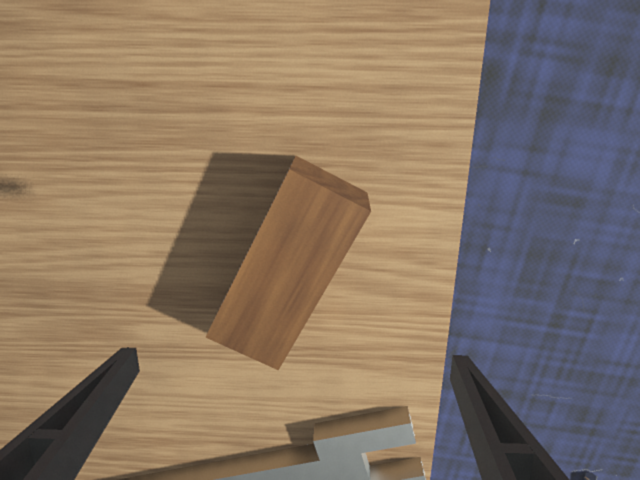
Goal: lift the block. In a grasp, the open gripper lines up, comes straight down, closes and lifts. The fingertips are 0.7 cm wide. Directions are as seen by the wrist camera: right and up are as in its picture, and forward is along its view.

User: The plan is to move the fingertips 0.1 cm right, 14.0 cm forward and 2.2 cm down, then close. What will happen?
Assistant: A finger hits the block on the way in.

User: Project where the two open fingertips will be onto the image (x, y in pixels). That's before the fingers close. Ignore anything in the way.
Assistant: [240, 336] and [380, 339]

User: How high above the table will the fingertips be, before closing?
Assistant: 1.7 cm
